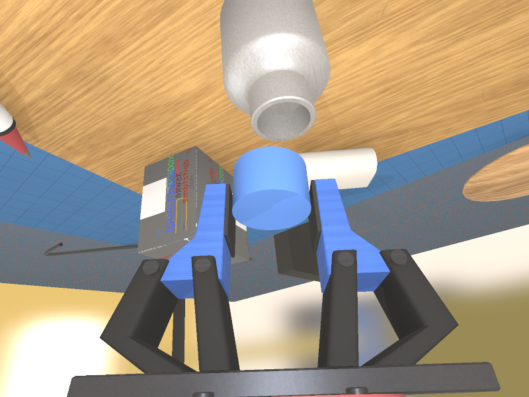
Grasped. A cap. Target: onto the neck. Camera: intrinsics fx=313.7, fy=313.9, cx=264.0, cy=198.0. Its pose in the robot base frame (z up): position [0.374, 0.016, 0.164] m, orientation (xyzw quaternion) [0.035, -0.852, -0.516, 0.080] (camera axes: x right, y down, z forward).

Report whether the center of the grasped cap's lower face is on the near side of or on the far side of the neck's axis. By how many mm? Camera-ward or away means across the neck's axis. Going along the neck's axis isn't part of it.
far side, 13 mm

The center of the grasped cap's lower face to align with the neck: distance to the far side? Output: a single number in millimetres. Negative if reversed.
-13

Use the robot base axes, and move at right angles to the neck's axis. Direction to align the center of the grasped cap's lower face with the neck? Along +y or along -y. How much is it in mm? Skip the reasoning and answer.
-y, 14 mm

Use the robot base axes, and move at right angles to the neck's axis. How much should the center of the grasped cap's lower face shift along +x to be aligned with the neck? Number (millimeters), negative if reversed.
-4

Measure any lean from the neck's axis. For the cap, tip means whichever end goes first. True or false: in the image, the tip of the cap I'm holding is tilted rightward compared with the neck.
True

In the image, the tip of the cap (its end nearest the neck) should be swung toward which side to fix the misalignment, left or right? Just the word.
left

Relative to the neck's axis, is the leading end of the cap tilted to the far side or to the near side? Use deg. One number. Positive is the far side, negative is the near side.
6

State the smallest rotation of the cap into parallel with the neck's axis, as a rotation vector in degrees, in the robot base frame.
[-5, -5, 0]

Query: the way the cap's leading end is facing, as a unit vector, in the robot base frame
[-0.09, 0.09, -0.99]

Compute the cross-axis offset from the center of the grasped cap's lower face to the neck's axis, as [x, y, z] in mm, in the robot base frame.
[-4.5, -14.2, 0.0]

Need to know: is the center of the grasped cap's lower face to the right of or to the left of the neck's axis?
left

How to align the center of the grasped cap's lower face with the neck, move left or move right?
right
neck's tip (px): (283, 121)
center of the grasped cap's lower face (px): (269, 170)
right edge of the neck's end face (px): (315, 116)
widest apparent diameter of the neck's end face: 63 px
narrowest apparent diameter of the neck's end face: 42 px
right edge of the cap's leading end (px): (306, 166)
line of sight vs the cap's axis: 52°
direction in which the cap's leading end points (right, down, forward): [-0.03, -0.84, 0.55]

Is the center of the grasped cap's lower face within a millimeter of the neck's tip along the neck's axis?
no
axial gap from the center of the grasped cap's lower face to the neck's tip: 13 mm
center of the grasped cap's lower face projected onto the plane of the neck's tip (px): (266, 144)
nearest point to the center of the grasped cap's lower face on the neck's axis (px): (288, 148)
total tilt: 7°
